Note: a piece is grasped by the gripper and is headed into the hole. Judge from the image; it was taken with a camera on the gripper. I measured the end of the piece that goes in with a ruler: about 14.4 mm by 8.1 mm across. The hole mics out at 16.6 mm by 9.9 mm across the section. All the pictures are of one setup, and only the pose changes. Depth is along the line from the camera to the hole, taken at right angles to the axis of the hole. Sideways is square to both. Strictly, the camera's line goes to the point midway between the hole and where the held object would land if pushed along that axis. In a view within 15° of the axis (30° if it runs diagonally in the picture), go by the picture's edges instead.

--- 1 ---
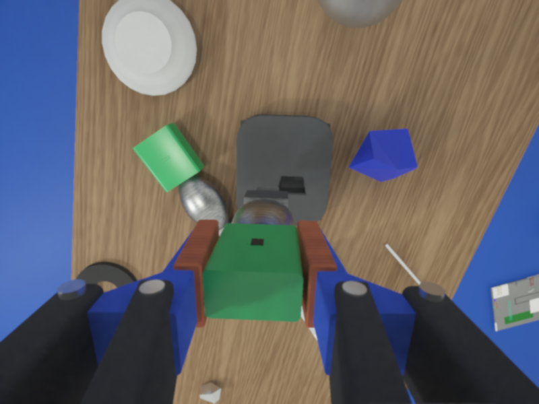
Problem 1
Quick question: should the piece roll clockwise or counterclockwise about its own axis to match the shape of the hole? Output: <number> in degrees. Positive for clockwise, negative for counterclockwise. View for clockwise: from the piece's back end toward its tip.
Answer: 1
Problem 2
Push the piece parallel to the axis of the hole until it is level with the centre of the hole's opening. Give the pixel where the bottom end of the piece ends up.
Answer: (267, 184)
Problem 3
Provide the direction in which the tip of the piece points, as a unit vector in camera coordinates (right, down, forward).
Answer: [0.04, -0.31, 0.95]
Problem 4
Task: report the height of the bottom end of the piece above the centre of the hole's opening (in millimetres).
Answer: 18.6 mm

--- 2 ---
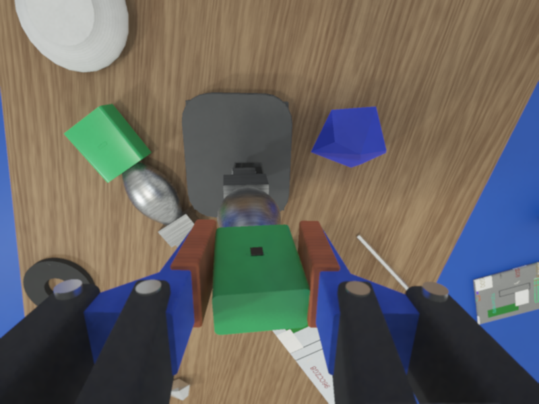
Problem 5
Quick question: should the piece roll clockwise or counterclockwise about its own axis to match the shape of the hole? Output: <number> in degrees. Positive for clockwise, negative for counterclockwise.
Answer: 0
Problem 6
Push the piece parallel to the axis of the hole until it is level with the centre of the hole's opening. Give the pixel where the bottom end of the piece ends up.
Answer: (244, 172)
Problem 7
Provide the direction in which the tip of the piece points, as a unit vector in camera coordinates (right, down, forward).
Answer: [-0.13, -0.48, 0.87]
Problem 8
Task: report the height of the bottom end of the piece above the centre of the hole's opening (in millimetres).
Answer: 4.5 mm

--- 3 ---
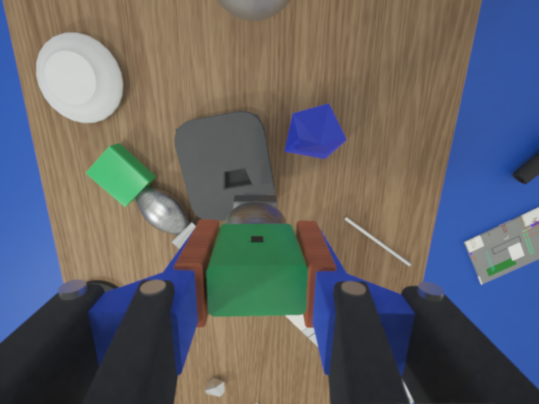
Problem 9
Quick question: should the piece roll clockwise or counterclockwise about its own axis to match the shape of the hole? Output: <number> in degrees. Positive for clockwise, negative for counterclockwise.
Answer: -11
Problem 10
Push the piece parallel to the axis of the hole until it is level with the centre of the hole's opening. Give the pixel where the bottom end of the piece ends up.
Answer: (257, 184)
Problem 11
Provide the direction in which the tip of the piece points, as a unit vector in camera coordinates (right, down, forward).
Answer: [-0.05, -0.27, 0.96]
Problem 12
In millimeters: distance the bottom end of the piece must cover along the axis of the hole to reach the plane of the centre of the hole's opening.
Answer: Hard to tell from nearly end-on: roughly 25 to 44 mm. A look from the side would settle it.

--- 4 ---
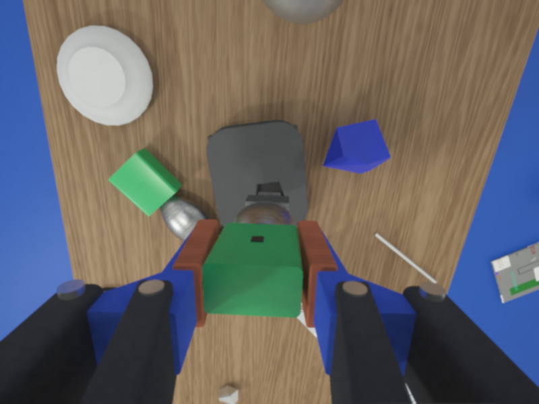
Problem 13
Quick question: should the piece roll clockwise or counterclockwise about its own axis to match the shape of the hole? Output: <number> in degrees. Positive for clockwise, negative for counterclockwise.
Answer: -8
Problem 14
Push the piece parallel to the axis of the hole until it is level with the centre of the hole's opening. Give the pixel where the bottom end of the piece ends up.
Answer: (268, 188)
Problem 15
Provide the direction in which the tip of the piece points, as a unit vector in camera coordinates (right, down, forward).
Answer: [0.05, -0.26, 0.96]
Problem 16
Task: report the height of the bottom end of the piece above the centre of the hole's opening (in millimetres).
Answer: 17.8 mm

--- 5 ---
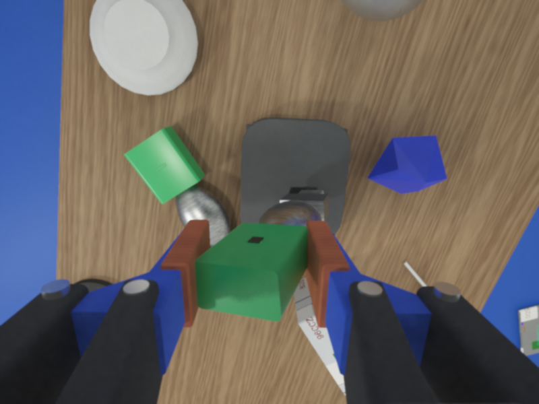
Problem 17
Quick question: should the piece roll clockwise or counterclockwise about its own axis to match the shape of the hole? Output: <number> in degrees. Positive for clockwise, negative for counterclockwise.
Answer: 8
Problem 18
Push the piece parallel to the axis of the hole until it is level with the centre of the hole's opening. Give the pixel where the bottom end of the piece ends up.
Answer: (312, 196)
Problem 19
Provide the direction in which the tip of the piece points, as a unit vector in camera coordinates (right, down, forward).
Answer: [0.36, -0.28, 0.89]
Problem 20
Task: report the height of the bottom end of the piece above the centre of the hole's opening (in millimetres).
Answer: 2.5 mm

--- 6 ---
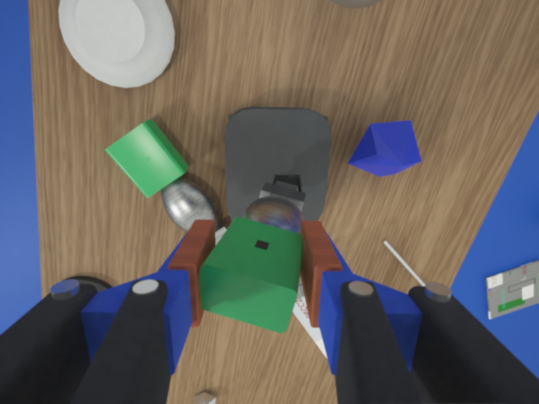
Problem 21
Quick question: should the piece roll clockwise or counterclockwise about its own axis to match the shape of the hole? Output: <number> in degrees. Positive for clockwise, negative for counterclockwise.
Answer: -11
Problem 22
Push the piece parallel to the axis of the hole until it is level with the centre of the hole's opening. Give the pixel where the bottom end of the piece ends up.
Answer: (284, 186)
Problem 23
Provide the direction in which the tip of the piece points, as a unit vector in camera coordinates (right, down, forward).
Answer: [0.17, -0.35, 0.92]
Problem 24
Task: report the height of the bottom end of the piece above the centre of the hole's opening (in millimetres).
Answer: 5.9 mm

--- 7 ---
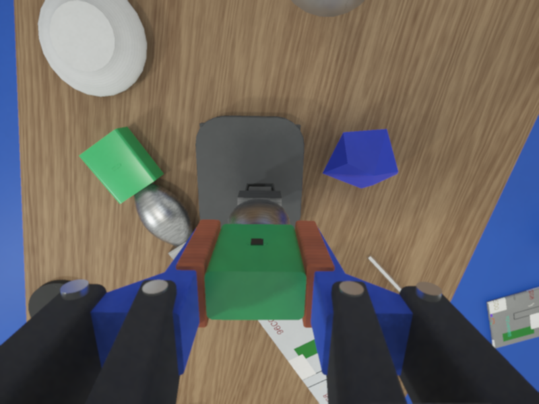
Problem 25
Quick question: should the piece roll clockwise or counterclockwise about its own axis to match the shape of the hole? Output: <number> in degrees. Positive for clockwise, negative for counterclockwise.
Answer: 0
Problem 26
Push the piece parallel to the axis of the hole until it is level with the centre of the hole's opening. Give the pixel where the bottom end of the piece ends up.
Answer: (260, 194)
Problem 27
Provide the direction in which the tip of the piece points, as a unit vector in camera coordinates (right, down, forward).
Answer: [-0.02, -0.31, 0.95]
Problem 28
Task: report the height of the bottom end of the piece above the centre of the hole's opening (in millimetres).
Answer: 0.4 mm
